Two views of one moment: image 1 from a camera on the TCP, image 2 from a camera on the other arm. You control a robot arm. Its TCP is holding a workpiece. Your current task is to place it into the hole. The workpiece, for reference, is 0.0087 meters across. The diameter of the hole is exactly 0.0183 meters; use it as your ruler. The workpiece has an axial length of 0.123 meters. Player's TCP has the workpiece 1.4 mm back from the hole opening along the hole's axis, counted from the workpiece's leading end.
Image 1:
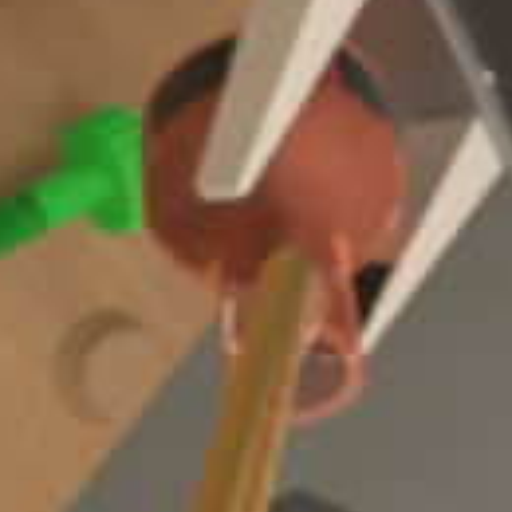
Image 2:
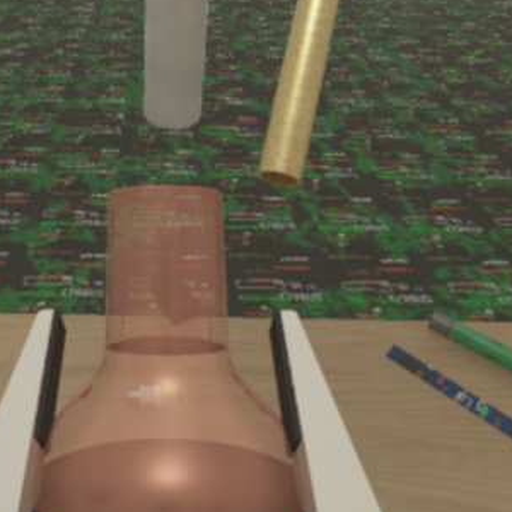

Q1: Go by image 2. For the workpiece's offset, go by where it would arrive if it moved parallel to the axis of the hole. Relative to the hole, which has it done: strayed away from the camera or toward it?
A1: toward
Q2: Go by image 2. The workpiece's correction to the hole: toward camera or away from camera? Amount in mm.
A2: Away from camera, 8 mm.
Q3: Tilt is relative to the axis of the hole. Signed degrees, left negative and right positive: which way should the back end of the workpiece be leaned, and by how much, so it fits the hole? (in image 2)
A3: -16°
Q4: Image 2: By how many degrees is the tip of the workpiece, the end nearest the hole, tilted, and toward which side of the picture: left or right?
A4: 16° to the left
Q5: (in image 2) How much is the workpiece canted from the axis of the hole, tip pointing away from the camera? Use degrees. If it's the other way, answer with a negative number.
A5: -7
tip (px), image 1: (289, 273)
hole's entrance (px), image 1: (293, 377)
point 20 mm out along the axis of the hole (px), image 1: (304, 464)
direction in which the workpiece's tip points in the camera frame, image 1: [0.26, -0.52, 0.81]
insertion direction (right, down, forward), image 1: [0.04, -0.70, 0.72]
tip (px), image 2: (279, 178)
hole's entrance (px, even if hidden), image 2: (164, 194)
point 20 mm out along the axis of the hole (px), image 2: (163, 107)
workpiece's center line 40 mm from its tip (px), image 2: (315, 11)
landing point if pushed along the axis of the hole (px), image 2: (279, 185)
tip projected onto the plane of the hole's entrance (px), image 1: (288, 267)
